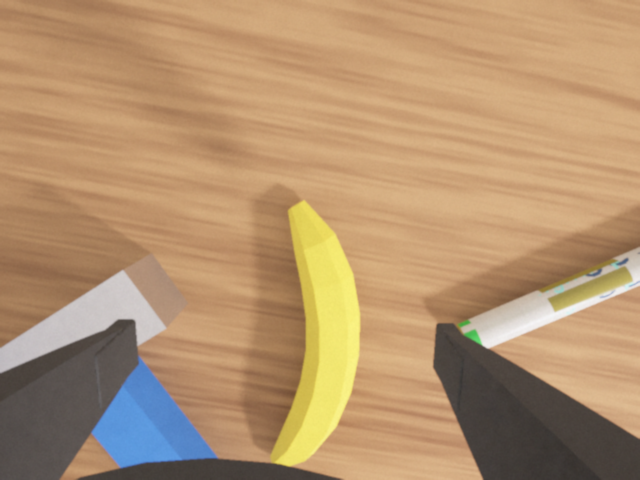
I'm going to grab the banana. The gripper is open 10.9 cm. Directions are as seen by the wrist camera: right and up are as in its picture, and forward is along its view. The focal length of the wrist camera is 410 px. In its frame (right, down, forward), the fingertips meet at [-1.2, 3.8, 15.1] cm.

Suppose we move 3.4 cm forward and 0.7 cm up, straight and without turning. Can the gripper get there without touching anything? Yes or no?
No
